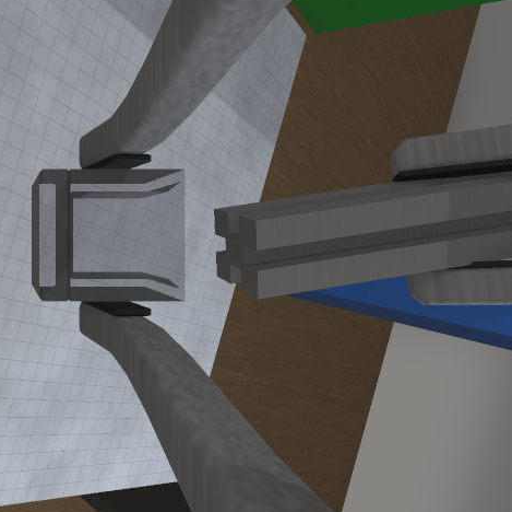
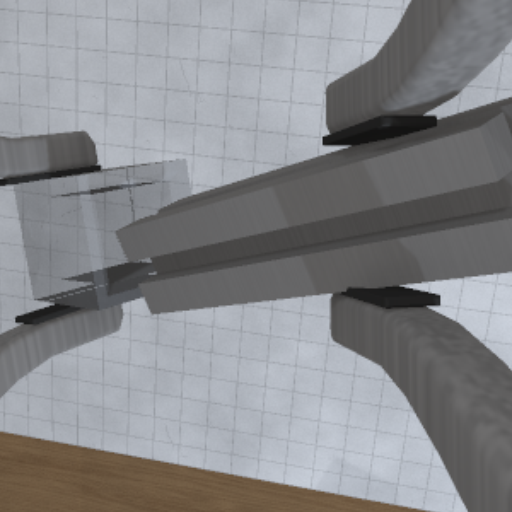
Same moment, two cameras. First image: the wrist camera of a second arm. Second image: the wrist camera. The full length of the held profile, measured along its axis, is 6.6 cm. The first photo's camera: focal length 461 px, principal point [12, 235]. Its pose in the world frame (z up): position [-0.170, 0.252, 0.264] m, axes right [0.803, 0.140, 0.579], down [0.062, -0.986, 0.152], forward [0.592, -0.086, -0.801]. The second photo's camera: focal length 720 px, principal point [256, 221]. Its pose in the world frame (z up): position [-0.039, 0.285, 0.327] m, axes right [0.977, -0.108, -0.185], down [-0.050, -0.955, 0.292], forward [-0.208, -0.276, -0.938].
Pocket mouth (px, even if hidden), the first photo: [162, 235]
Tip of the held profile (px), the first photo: [234, 251]
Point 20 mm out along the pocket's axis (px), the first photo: [256, 235]
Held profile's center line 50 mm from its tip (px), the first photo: [469, 214]
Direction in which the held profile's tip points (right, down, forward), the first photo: [-0.99, 0.15, -0.05]
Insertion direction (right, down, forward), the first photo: [-1.00, 0.00, -0.02]
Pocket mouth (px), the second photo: [144, 230]
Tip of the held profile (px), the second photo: [166, 254]
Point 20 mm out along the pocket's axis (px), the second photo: [212, 231]
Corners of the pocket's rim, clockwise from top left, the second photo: [98, 193], [173, 180], [186, 264], [113, 285]
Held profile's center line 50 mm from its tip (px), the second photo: [408, 201]
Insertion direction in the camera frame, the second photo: [-0.68, 0.01, 0.74]
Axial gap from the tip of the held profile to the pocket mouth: 13 mm
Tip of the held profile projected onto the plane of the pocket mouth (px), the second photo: [125, 253]
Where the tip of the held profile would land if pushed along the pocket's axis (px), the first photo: [170, 251]

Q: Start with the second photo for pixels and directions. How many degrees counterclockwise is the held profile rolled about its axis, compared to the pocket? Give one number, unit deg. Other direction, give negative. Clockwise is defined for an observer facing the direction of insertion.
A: +11.7

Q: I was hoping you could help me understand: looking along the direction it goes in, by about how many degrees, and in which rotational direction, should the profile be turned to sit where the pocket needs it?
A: 11.7° clockwise

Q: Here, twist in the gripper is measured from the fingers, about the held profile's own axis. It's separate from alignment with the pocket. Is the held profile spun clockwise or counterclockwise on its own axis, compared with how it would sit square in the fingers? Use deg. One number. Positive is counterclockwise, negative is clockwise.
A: +20.8

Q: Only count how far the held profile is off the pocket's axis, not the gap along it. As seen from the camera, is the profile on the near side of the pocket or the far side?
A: near

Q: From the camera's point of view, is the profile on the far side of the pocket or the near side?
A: The near side

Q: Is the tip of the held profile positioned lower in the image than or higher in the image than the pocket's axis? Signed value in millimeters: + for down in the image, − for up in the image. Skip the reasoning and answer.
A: +4

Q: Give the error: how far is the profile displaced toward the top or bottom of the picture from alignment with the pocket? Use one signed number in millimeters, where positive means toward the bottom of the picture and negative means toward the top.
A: +4 mm

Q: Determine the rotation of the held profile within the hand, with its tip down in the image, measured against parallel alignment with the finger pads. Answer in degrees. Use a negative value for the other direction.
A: +8.7

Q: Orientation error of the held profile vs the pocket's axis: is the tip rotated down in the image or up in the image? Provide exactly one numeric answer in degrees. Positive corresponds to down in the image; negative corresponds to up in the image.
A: +8.7

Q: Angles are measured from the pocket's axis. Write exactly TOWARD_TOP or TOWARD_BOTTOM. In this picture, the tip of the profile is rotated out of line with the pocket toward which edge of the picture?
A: TOWARD_BOTTOM

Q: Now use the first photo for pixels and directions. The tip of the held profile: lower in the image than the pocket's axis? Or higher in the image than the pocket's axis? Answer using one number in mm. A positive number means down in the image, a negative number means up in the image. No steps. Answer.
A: +3

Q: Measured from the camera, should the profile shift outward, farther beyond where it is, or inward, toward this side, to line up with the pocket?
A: Outward

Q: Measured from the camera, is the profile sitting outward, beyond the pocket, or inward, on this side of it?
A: Inward
